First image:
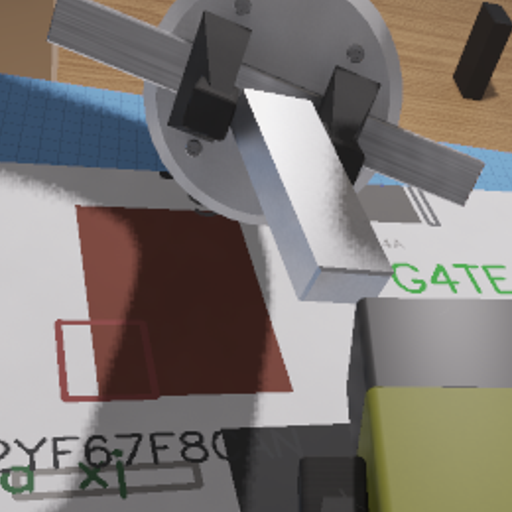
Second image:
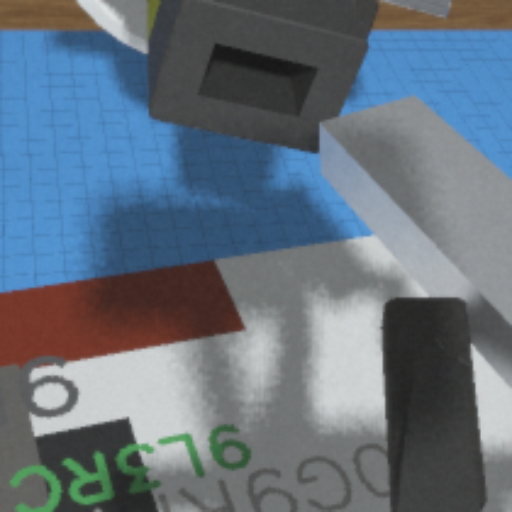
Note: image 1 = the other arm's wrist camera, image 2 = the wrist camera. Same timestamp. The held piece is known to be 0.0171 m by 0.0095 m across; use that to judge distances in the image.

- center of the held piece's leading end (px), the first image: (347, 288)
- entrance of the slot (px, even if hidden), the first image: (437, 347)
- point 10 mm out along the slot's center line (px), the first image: (429, 312)
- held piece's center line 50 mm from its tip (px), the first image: (275, 125)
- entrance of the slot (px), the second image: (258, 81)
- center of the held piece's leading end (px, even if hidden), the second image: (365, 131)
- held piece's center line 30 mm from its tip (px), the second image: (469, 234)
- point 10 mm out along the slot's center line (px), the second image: (263, 115)
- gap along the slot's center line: 13.0 mm
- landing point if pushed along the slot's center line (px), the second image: (352, 87)
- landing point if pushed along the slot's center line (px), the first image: (352, 334)
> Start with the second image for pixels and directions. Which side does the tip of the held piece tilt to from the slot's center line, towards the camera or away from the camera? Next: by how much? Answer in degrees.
away, 1 degree
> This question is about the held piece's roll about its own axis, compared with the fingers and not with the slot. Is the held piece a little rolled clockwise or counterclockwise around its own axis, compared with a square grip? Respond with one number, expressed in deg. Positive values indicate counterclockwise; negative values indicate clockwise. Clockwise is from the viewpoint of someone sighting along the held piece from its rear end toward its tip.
2
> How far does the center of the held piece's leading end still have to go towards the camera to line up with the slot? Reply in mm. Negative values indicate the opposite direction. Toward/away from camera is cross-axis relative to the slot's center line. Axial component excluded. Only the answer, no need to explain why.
5.3
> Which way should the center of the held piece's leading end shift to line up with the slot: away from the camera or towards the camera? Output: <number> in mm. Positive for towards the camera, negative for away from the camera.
5.3
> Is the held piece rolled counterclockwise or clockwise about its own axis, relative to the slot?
counterclockwise
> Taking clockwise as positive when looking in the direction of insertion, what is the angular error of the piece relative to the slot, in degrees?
-20°
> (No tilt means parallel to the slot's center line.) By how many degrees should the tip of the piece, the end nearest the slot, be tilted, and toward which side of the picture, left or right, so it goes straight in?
19° to the right
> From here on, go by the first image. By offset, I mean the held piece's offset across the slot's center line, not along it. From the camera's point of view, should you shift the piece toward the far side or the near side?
The far side
